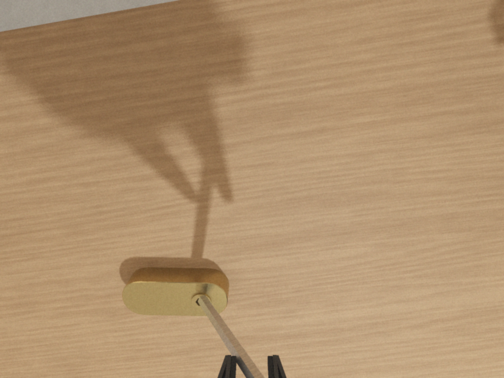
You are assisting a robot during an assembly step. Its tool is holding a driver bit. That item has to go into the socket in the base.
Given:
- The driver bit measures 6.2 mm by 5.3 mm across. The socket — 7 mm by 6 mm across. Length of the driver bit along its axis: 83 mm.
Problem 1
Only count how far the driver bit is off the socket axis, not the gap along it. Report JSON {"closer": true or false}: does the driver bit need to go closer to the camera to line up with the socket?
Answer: {"closer": false}
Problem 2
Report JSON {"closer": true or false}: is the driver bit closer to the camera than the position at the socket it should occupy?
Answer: {"closer": true}
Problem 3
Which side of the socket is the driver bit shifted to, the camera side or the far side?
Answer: The camera side, 5 mm.
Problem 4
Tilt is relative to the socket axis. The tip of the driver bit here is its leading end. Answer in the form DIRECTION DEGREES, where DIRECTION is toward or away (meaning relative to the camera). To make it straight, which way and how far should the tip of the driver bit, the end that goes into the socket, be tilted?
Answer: toward 22
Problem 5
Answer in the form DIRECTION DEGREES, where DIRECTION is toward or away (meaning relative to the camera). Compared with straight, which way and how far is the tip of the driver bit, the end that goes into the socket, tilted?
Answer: away 22
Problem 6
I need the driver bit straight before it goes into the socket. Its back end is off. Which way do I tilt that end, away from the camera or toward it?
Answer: Away from the camera.
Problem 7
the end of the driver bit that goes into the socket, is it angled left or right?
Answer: left
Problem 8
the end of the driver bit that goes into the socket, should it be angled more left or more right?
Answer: right
